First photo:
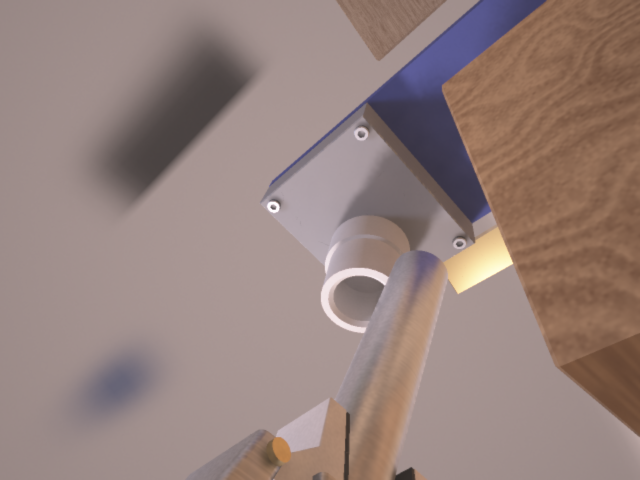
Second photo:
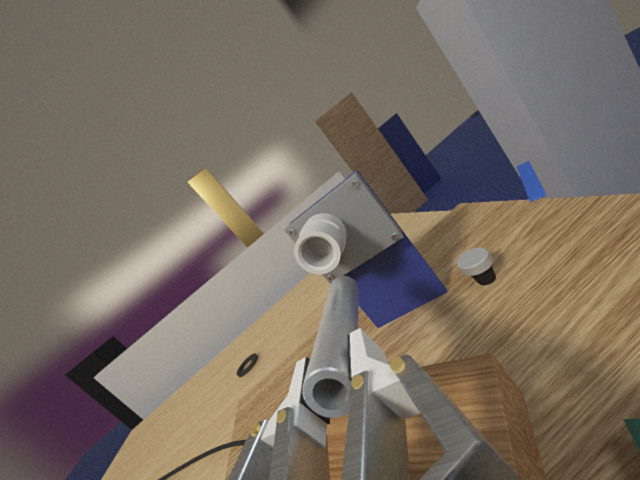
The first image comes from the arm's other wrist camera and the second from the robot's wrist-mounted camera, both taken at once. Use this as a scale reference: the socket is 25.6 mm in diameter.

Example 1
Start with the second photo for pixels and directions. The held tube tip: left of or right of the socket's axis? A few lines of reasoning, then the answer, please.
Leading end at (344, 289), socket at (316, 253)
Gap along the axis ≈ 8.5 mm
Pushed straight in, it lands at (345, 283)
Its miss has a component of 34.8 px right
Scale that way ≈ 1.29 px/mm
Offset = 34.8 / 1.29 = 27.0 mm
Answer: Right

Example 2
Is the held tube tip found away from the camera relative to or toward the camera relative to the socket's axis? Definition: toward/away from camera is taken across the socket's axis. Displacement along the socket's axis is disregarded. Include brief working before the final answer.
The second photo: leading end at (344, 289), socket at (316, 253)
The first photo: leading end at (420, 273), socket at (361, 301)
Let g be the gap along the axis, d the offset away from the second photo's camera, and s the offset to the right in the second photo
s ≈ 27.1 mm
In the second photo it looks 17.1 mm out along the axis: 0.44 g + 0.89 d - 0.13 s = 17.1
In the first photo it looks -14.5 mm out along the axis: 0.63 g + 0.05 d - 0.77 s = -14.5
Solving: g = 8.6 mm, d = 18.9 mm
Answer: Away

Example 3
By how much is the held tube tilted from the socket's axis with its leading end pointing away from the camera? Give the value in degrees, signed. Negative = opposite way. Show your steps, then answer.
Leading end at (344, 289)
50 mm back along its center line: (340, 319)
If it were straight, that would be at (337, 333)
The difference has a component of 13.1 px toward the camera
At about 1.38 px/mm, that's 13.1 / 1.38 = 9.5 mm
Its back end leans asin(9.5 / 50) = 11° that way, so its leading end points away from the camera
Answer: 11

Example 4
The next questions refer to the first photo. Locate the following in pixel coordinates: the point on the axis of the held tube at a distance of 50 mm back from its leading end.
(389, 362)

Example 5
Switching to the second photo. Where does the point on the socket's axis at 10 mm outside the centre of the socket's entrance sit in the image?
(314, 258)

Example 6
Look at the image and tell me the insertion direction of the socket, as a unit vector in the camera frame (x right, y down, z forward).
[0.16, -0.36, 0.92]

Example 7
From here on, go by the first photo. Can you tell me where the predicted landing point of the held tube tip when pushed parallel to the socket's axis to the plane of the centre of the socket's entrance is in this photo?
(420, 261)
